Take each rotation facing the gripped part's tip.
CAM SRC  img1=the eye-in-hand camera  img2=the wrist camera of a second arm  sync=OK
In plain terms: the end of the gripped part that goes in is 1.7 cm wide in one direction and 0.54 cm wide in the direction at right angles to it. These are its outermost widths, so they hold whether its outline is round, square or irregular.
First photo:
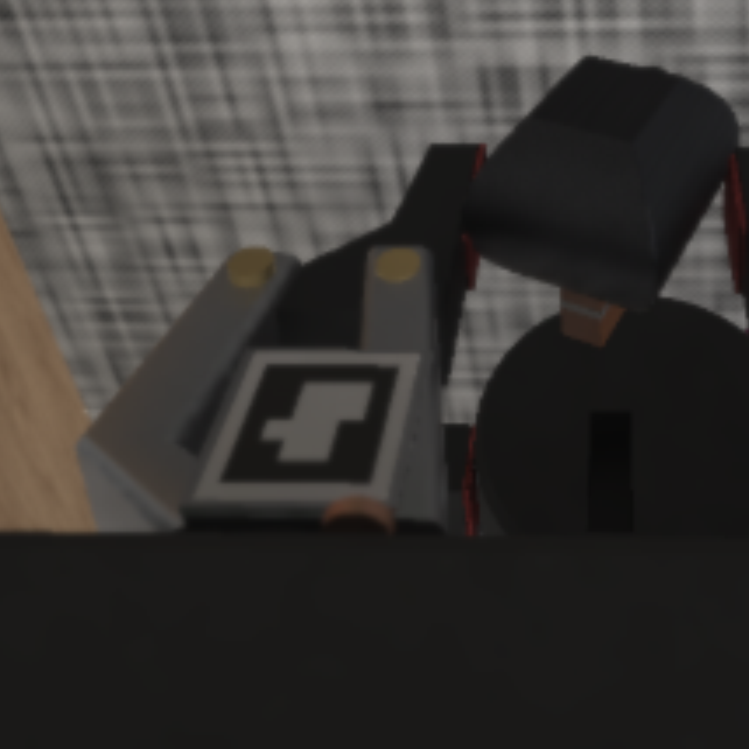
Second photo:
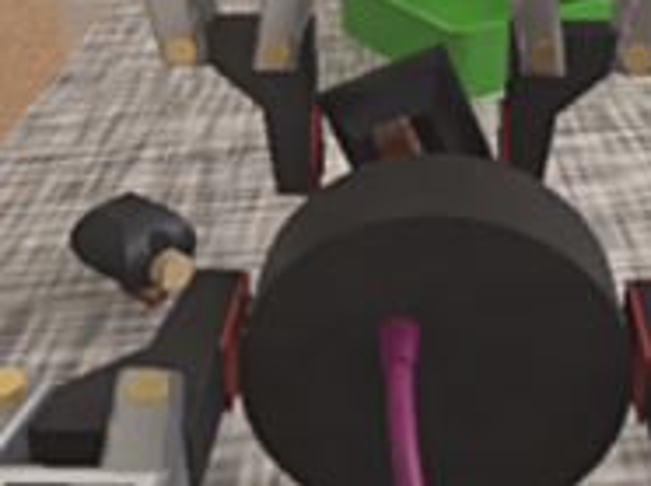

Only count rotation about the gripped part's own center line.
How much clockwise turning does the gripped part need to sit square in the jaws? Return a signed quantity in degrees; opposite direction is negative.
24
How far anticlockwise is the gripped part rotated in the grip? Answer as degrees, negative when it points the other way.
24
